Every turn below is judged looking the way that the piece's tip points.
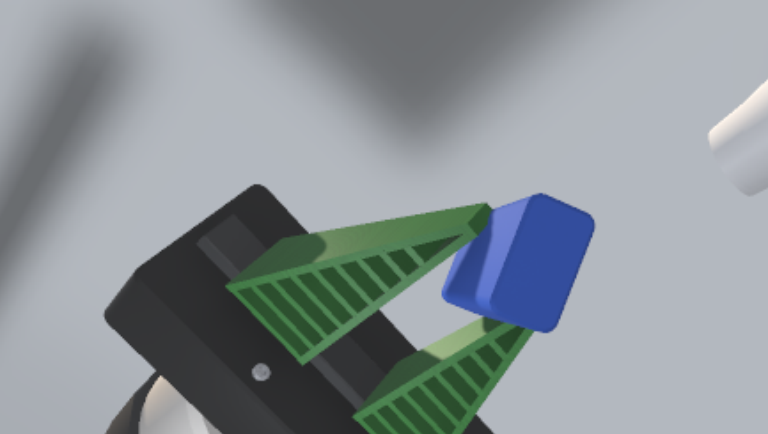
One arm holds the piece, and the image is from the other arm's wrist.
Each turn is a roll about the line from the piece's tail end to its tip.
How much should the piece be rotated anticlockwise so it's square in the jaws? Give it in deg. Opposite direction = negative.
+26
